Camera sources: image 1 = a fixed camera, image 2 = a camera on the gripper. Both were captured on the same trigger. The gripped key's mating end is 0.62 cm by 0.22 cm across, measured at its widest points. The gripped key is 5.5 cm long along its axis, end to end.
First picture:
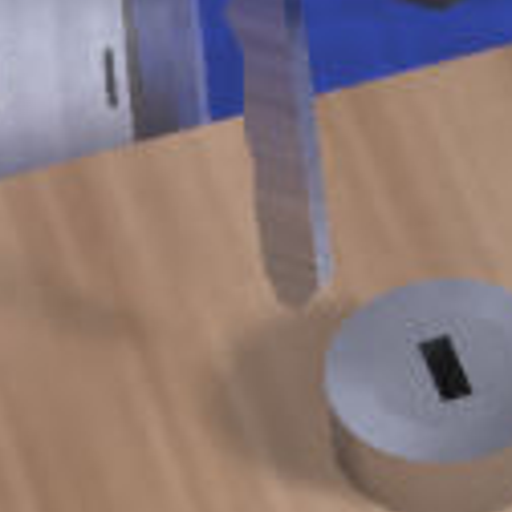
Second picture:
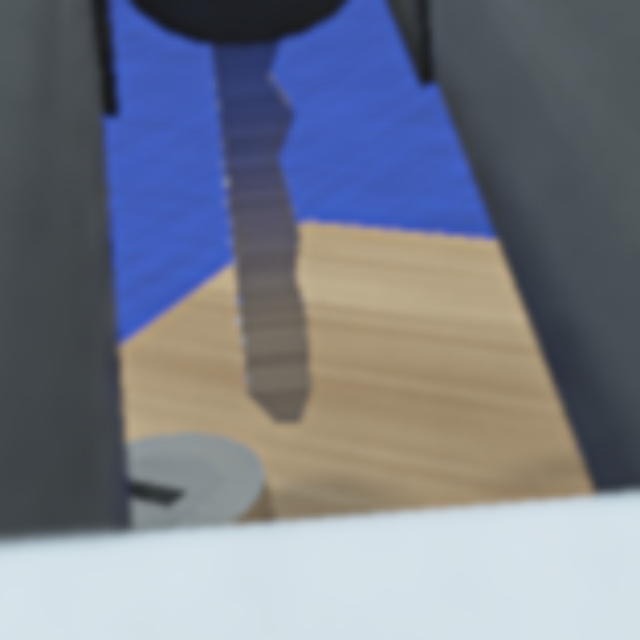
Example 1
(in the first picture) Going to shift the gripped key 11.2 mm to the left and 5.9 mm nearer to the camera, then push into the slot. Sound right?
No. That move goes the wrong way. Swing the gripped key's top 12° nearer to the camera, pivoting on its tip. Roll it 41° clockwise, as seen from its top. Shift the gripped key 11.2 mm to the right and 5.9 mm nearer to the camera. Then push it straight in.
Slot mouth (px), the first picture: (445, 368)
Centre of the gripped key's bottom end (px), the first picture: (297, 300)
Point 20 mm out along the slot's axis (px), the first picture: (432, 201)
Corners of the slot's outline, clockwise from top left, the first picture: (416, 343), (447, 334), (474, 394), (442, 403)
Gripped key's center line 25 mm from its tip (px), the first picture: (265, 42)
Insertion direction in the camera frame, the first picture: [0.00, 0.63, 0.78]
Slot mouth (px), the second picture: (148, 492)
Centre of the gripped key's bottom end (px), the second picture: (287, 415)
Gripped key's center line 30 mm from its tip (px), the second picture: (255, 83)
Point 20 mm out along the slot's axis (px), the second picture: (89, 264)
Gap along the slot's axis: 3.2 mm
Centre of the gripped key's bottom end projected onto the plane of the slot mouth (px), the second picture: (296, 452)
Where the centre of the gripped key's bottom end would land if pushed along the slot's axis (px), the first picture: (300, 326)
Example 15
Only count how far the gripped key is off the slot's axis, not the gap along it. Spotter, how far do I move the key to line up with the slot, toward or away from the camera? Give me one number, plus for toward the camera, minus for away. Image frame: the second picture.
+1.0 mm
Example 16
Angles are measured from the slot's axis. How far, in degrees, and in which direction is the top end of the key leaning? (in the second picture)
7° to the right
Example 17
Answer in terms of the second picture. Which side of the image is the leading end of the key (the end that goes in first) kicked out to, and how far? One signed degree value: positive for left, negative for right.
7°
